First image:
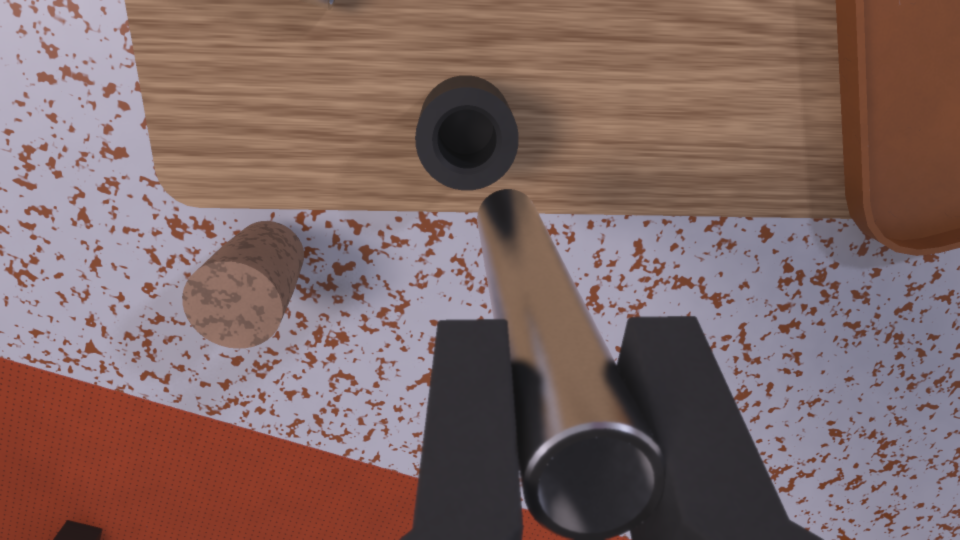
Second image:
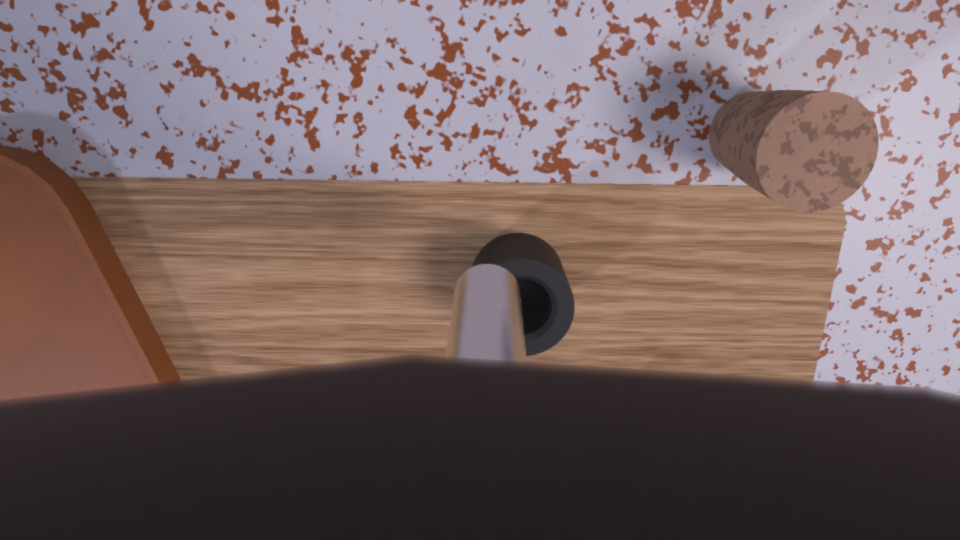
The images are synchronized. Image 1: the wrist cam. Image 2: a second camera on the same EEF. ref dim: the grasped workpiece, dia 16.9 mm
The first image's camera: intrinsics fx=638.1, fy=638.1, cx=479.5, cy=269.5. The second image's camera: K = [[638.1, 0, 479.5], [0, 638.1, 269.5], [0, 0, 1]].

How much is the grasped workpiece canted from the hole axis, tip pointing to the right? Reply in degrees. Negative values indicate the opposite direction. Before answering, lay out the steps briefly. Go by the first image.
Tip at [507, 218]
50 mm back along its center line: [528, 284]
If it were straight, that would be at [524, 297]
The difference has a component of 3.6 px to the right
At about 4.78 px/mm, that's 3.6 / 4.78 = 0.8 mm
Its rear end leans asin(0.8 / 50) = 1° that way, so its tip points to the left
Final answer: -1
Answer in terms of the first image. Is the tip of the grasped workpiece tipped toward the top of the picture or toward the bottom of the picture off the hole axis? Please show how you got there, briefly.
Tip at [507, 218]
50 mm back along its center line: [528, 284]
If it were straight, that would be at [524, 297]
The difference has a component of 13.0 px toward the top of the picture
At about 4.32 px/mm, that's 13.0 / 4.32 = 3.0 mm
Its rear end leans asin(3.0 / 50) = 3° that way, so its tip points toward the bottom of the picture
Final answer: down
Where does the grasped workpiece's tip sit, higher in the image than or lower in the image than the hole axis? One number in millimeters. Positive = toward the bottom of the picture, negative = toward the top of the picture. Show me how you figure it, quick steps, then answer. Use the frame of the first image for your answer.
Tip at [507, 218], hole at [467, 140]
Gap along the axis ≈ 27.9 mm
Pushed straight in, it lands at [500, 189]
Its miss has a component of 49.2 px toward the bottom of the picture
Scale that way ≈ 3.11 px/mm
Offset = 49.2 / 3.11 = 15.8 mm
Final answer: 15.8
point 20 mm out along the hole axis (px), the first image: [468, 156]
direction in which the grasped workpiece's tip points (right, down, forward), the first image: [-0.05, -0.35, 0.94]
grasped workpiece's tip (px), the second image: [487, 294]
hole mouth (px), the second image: [521, 309]
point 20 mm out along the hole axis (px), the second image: [526, 337]
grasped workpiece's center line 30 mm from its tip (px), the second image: [486, 353]
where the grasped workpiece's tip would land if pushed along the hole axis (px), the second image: [486, 260]
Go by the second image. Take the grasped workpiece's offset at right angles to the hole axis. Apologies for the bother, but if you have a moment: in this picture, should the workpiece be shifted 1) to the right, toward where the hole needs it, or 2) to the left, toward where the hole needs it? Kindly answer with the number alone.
1
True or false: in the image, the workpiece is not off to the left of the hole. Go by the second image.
False
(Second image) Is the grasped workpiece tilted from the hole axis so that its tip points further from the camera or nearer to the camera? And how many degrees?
nearer, 3°
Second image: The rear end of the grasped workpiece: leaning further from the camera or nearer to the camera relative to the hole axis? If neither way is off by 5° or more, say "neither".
neither
